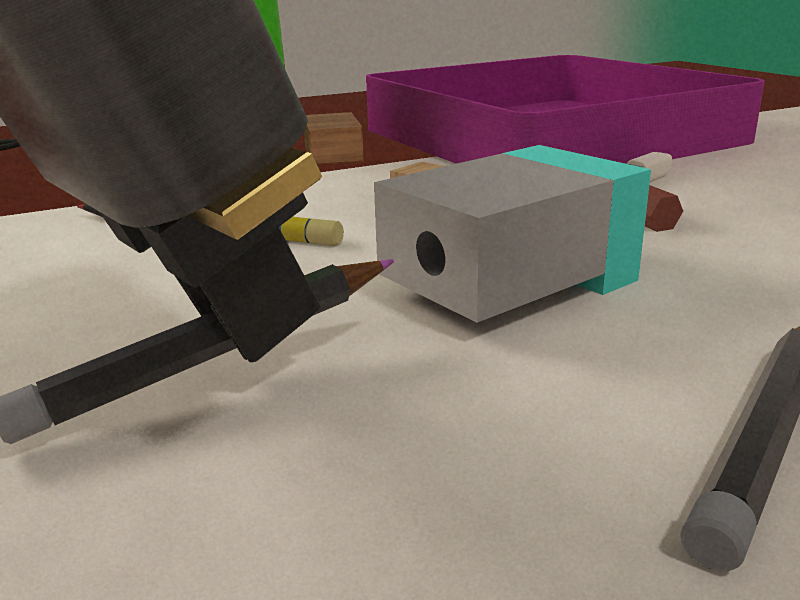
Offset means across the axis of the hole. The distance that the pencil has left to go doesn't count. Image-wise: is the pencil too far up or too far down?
Too far up
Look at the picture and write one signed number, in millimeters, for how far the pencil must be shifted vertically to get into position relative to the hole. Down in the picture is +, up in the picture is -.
+1 mm
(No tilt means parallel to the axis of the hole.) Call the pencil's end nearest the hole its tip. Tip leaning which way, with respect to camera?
Toward the camera.
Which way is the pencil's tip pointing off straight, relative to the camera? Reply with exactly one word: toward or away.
toward
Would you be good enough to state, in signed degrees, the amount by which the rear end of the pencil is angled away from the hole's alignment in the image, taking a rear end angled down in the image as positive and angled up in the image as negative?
+5°
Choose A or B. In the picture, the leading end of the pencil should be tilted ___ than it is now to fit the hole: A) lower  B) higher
A
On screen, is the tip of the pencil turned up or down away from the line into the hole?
up
